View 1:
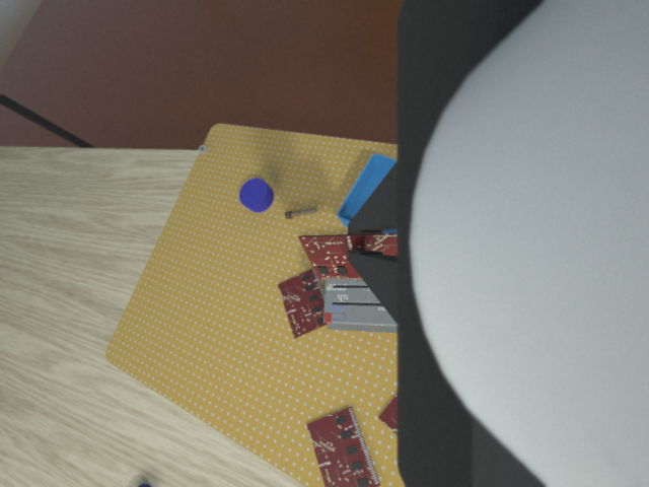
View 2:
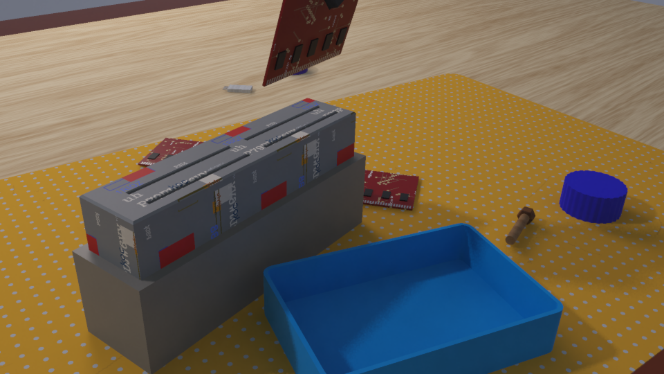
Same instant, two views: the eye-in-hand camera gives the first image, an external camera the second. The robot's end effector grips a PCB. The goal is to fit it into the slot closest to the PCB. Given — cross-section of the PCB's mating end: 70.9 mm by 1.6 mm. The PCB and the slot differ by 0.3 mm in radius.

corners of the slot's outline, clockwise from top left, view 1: [333, 285], [414, 285], [414, 288], [333, 287]
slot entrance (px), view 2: [303, 127]
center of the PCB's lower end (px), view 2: [303, 68]
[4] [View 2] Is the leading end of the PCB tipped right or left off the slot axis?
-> left
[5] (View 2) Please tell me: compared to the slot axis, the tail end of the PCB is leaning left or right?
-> right
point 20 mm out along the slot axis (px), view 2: [304, 97]
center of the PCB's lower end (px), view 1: [365, 279]
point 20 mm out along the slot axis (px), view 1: [368, 282]
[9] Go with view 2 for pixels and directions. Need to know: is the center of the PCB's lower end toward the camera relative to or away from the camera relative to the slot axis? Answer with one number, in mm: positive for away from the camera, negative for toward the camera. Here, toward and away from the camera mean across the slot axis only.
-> 0.1
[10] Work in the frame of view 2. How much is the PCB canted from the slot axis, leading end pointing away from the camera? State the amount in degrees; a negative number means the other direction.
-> 14
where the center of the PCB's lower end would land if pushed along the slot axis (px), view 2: [303, 127]
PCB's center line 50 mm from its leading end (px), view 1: [355, 239]
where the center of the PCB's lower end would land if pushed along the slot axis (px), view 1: [372, 286]
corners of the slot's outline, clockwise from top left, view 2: [264, 145], [335, 111], [338, 112], [267, 146]
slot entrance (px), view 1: [372, 286]
